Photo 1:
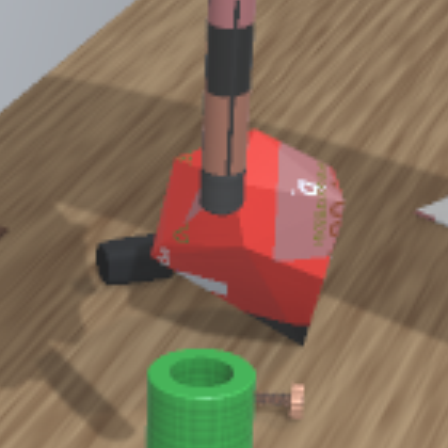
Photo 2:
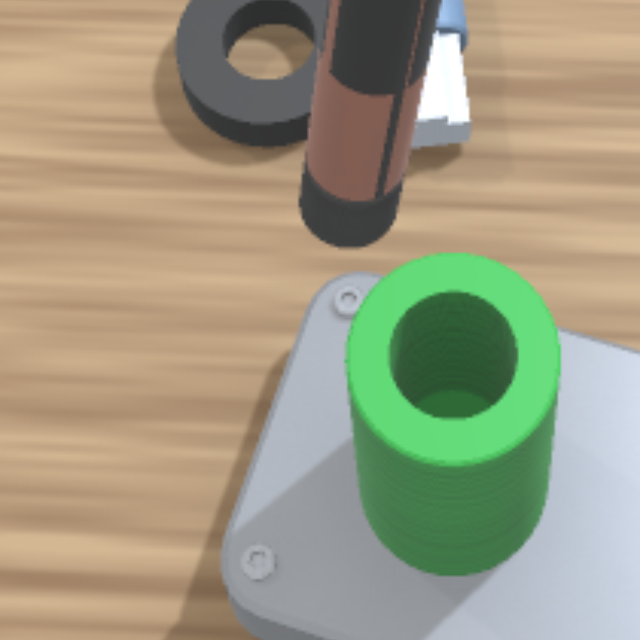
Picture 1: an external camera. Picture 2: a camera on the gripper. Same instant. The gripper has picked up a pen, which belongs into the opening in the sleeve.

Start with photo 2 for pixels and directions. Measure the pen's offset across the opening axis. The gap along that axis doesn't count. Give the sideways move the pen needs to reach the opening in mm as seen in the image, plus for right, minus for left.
+10.3 mm
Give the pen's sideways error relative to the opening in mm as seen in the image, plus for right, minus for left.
-10.3 mm
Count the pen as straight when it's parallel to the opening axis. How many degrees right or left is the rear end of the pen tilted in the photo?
7° right.
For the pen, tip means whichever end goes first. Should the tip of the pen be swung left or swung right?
It should be swung right.
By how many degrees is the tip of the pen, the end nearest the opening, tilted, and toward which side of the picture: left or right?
7° to the left
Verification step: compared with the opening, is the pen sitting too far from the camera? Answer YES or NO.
YES
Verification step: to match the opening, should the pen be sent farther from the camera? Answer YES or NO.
NO
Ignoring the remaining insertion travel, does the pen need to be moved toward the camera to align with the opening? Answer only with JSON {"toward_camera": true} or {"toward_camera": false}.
{"toward_camera": true}
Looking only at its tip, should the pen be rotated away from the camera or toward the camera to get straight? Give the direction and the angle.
Away from the camera, 2°
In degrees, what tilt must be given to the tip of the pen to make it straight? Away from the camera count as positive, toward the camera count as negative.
+2°
